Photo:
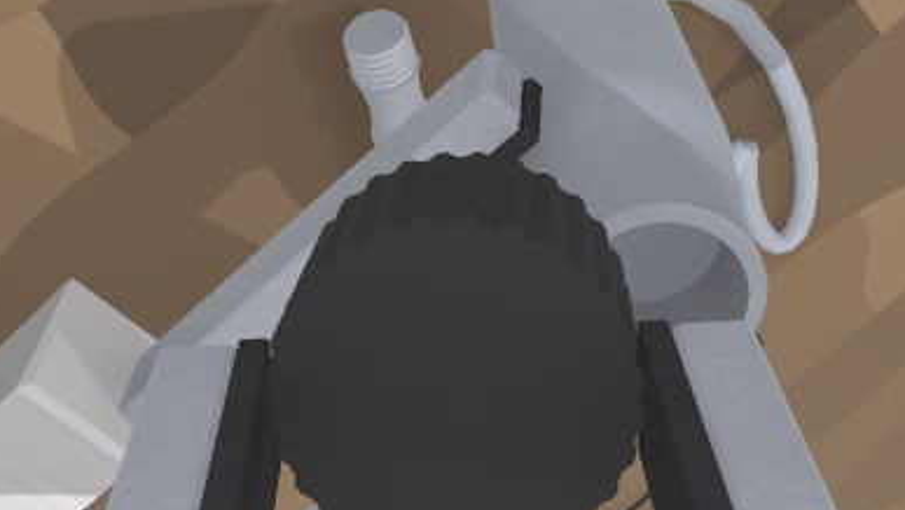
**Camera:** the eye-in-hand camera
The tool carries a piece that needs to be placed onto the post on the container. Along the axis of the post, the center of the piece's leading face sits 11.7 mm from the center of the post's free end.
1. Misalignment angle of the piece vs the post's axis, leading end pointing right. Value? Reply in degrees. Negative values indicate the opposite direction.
2
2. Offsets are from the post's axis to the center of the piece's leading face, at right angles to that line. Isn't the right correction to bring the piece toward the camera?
No
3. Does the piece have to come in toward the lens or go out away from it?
out
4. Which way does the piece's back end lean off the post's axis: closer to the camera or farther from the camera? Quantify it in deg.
closer, 12°
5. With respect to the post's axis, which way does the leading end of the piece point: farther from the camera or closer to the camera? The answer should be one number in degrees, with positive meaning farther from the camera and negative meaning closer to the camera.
12
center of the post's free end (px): (660, 300)
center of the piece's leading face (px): (464, 309)
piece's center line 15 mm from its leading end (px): (453, 393)
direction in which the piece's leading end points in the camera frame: [0.10, -0.22, 0.97]
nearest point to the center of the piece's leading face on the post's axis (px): (684, 382)
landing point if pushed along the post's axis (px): (460, 232)
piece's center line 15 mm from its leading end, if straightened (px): (472, 435)
